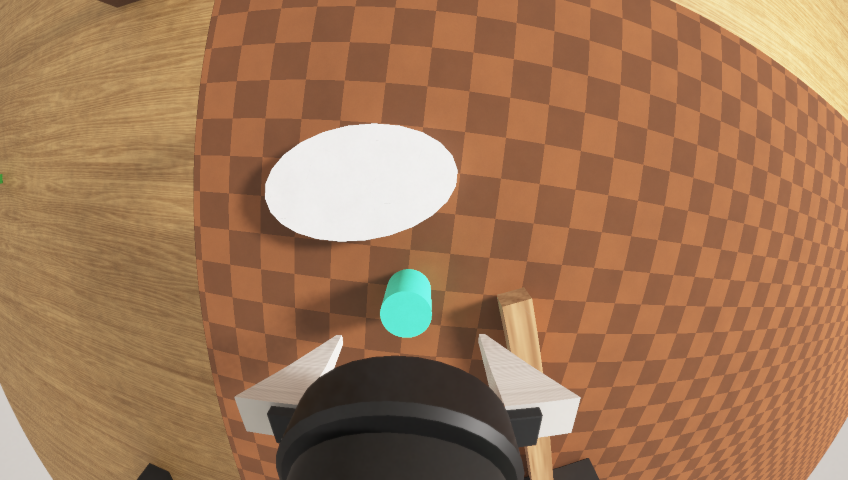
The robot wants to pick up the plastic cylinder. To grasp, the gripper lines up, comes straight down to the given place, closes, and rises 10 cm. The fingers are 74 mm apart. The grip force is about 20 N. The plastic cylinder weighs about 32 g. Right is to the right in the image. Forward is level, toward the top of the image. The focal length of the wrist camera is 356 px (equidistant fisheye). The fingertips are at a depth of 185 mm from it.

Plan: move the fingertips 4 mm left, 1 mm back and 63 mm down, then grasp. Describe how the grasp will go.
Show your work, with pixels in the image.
Open fingertips: (355, 296) and (460, 295)
Their height above the table: 13 mm
Way in: clear.
The fingers overlap it by 30 mm from their tips.
Width at the pads: 32 mm
Once gripped, the pads press on it head-on.
Weight: about 32 g
Center of mass: (407, 301), 1 mm horizontally from the middle of where it's gripped
The pads can hold that.
Answer: It's held firmly, and lifts cleanly.

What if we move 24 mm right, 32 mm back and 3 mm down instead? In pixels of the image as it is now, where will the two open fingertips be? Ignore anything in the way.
(389, 383) and (514, 379)

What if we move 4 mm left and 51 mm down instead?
(353, 302) and (462, 300)

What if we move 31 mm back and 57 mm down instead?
(362, 338) and (465, 337)
